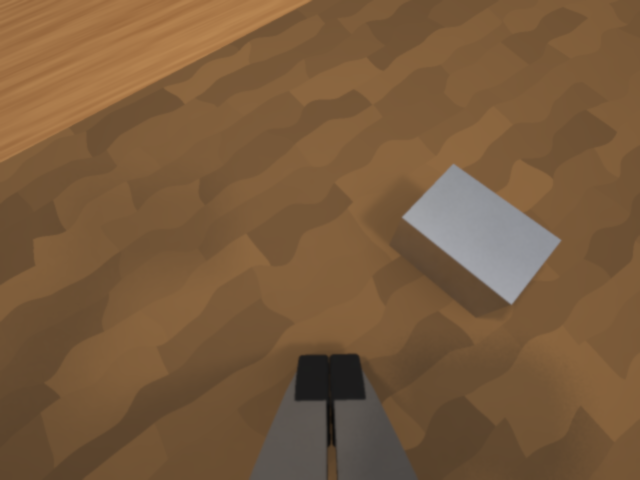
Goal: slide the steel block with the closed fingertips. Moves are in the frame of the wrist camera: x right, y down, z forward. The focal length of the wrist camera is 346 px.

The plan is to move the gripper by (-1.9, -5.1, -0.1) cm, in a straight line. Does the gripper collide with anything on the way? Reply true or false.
false
